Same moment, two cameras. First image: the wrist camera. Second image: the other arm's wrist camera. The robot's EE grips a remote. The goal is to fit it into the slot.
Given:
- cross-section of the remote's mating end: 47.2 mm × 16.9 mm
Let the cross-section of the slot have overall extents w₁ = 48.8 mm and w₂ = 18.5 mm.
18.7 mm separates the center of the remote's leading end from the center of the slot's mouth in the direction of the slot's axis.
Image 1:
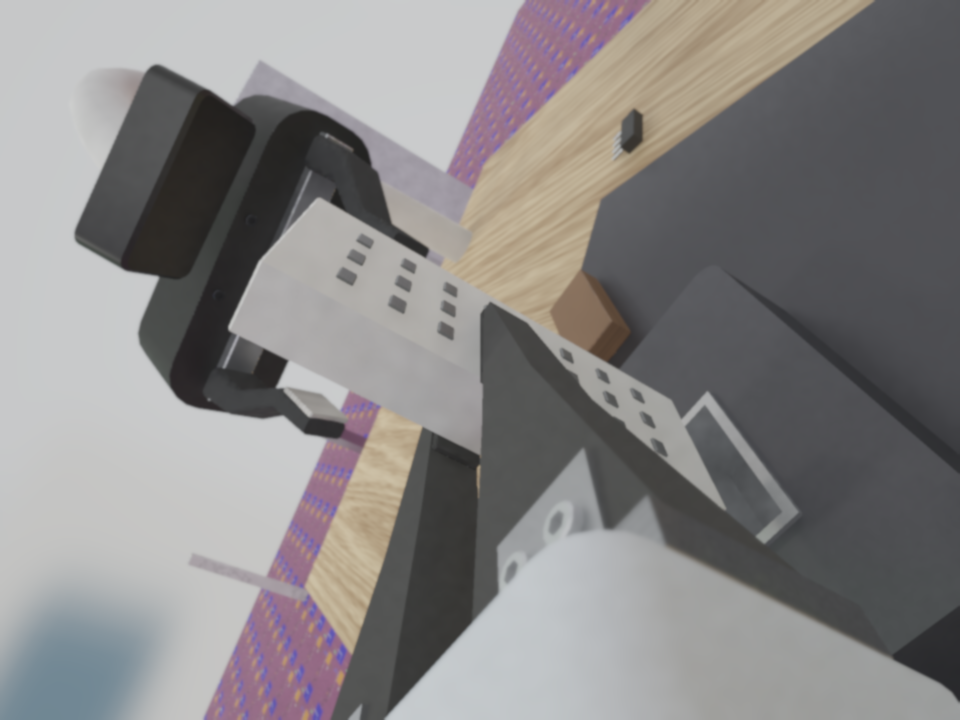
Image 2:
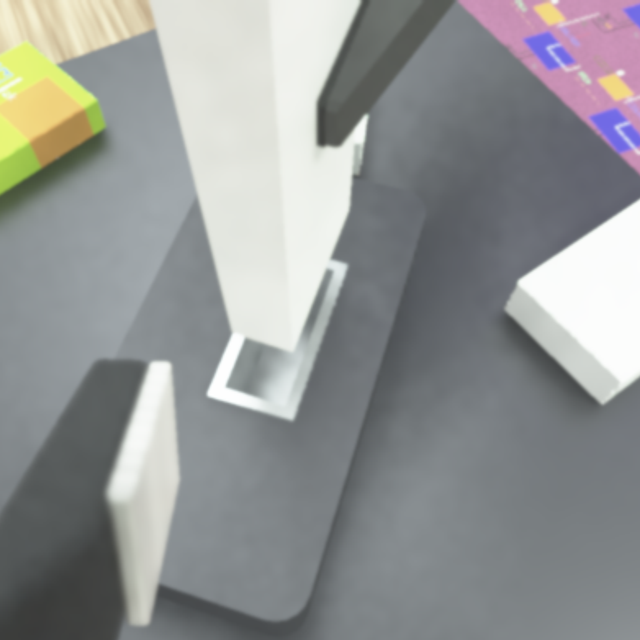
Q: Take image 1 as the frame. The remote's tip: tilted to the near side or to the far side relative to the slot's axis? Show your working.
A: Tip at [675, 469]
50 mm back along its center line: [523, 387]
If it were straight, that would be at [525, 395]
The difference has a component of 6.3 px to the far side
At about 1.64 px/mm, that's 6.3 / 1.64 = 3.8 mm
Its tail end leans asin(3.8 / 50) = 4° that way, so its tip points to the near side
So: near side
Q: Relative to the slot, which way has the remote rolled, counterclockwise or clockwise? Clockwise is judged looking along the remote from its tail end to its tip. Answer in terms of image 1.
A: clockwise
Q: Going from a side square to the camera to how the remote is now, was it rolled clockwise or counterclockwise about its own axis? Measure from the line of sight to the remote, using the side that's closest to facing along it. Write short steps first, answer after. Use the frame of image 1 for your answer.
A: Across its tip, its midline runs from [657, 489] to [695, 449]
Square to the camera, that would run from [662, 495] to [689, 444]
So it's rolled about 25° clockwise
So: clockwise
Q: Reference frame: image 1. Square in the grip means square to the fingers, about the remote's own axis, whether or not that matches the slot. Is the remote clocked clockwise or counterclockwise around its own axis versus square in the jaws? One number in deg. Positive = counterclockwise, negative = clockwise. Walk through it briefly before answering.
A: Across its tip, its midline runs from [657, 489] to [695, 449]
Square in the fingers, that would run from [657, 489] to [695, 449]
So it's rolled about 0°
So: 0
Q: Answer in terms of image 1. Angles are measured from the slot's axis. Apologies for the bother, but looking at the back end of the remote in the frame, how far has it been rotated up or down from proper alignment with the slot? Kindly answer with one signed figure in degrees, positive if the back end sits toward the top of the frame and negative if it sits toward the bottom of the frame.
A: +2°
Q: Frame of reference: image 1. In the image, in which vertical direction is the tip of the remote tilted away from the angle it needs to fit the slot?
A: Down
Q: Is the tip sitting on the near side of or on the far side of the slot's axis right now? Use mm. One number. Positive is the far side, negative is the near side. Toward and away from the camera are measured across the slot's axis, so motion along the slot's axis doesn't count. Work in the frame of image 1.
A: -6.2
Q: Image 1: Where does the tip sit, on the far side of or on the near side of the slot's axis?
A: near side
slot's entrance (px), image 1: [717, 473]
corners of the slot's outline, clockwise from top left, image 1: [704, 404], [782, 511], [732, 558], [667, 444]
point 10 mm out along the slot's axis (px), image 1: [692, 461]
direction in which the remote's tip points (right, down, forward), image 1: [0.85, 0.46, 0.25]
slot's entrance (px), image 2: [281, 326]
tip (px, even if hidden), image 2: [292, 269]
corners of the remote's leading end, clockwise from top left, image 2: [293, 196], [346, 211], [291, 350], [235, 332]
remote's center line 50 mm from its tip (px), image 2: [286, 139]
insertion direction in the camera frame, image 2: [0.01, 0.44, 0.90]
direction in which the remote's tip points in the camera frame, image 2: [0.03, 0.36, 0.93]
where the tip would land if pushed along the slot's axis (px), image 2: [293, 307]
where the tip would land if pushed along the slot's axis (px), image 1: [724, 494]
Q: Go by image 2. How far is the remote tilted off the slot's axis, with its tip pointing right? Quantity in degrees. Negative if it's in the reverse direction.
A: 1
